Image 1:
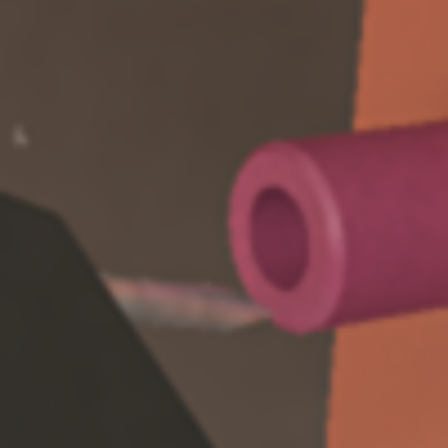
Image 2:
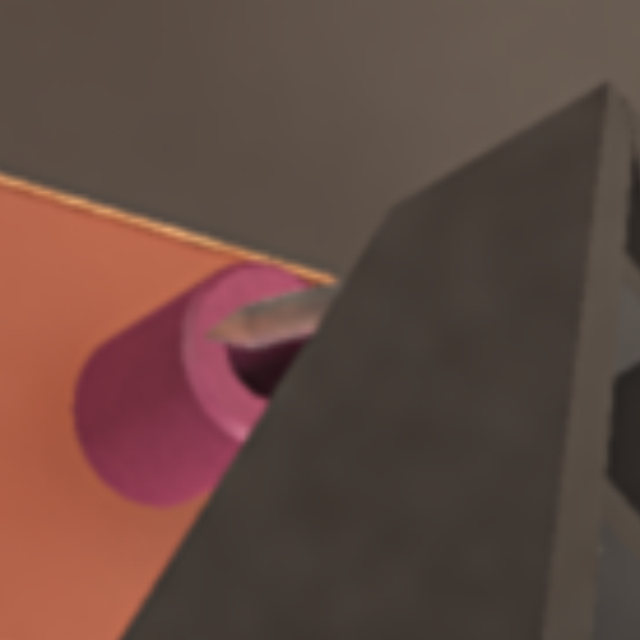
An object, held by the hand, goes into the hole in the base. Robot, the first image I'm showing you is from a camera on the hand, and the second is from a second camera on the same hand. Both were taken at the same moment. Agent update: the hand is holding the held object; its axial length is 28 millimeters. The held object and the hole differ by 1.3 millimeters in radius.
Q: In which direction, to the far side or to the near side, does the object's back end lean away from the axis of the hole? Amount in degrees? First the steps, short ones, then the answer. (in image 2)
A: If it were straight, the object would be seen about 34° from end-on
It's seen about 44° from end-on
Its back end leans 44 - 34 = 10° to the far side, so its leading end points to the near side
=> 10 degrees to the far side
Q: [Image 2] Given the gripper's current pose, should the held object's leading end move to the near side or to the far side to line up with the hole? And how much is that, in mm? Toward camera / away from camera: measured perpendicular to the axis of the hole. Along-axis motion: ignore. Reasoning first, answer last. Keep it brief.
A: Image 2: leading end at (205, 336), hole at (271, 350)
Image 1: leading end at (273, 313), hole at (278, 238)
Let g be the gap along the axis, d the offset away from image 2's camera, and s the offset downward in image 2
s ≈ -1.9 mm
In image 2 it looks -2.1 mm out along the axis: 0.58 g + 0.82 d + 0.01 s = -2.1
In image 1 it looks 0.8 mm out along the axis: 0.82 g + 0.15 d - 0.55 s = 0.8
Solving: g = 0.2 mm, d = -2.7 mm
=> 2.7 mm to the far side
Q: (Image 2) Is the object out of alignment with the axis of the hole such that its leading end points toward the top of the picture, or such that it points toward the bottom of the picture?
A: Up
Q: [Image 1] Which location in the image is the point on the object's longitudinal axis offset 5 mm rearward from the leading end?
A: (183, 304)
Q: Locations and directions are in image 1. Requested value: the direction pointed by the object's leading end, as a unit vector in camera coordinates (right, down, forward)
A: [0.82, 0.18, 0.54]
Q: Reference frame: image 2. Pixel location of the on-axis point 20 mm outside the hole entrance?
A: (547, 195)
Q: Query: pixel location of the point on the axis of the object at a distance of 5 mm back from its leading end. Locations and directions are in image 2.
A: (289, 315)
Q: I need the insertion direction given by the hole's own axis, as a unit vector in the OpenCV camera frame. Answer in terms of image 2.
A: [-0.59, 0.44, 0.68]
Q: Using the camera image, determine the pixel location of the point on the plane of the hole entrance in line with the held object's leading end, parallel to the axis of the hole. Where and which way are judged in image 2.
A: (203, 337)
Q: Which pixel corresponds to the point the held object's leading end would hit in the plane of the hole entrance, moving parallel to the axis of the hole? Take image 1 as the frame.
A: (276, 313)
